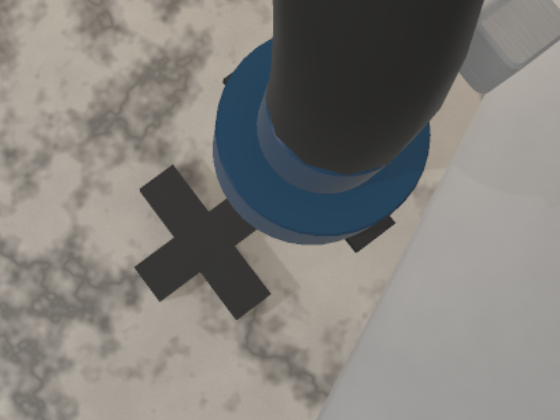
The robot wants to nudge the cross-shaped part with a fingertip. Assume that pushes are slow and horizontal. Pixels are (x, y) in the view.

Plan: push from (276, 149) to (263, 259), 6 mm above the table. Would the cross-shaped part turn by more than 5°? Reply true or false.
true
